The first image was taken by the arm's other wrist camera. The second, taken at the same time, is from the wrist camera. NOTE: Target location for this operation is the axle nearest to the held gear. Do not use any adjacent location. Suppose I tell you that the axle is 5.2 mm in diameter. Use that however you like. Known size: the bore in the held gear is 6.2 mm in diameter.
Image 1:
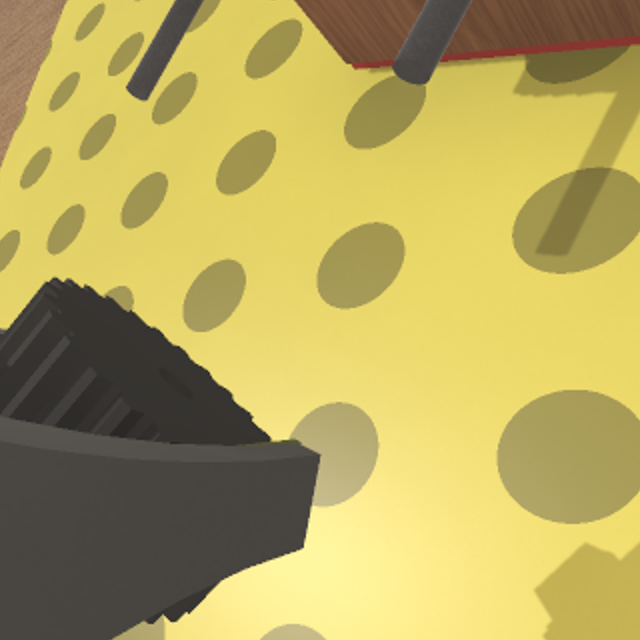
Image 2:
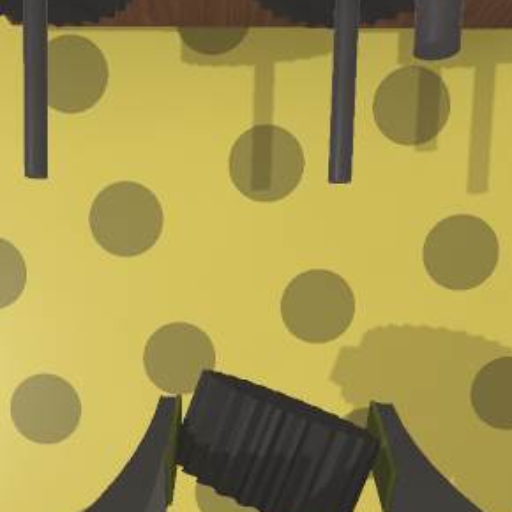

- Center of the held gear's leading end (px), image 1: (175, 383)
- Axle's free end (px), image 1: (411, 72)
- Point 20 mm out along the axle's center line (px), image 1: (339, 205)
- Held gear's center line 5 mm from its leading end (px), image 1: (152, 410)
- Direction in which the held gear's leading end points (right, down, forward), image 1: [0.64, -0.74, -0.20]
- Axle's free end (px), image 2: (339, 181)
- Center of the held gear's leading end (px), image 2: (291, 403)
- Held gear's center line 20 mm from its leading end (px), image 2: (259, 484)
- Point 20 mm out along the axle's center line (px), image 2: (335, 272)
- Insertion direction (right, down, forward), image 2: [0.02, -0.99, -0.11]
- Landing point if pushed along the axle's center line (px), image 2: (299, 178)
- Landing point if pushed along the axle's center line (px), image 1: (348, 65)
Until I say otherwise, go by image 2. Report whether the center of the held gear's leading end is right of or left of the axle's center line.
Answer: Left
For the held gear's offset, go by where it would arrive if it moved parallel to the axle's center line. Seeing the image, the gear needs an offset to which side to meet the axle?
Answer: The right
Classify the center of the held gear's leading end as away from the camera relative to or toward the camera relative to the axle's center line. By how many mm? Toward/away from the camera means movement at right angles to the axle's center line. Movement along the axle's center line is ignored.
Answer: Toward, 3.3 mm
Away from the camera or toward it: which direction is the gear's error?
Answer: Toward the camera.
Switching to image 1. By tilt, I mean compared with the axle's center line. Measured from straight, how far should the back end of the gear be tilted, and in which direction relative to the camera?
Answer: 15°, toward the camera
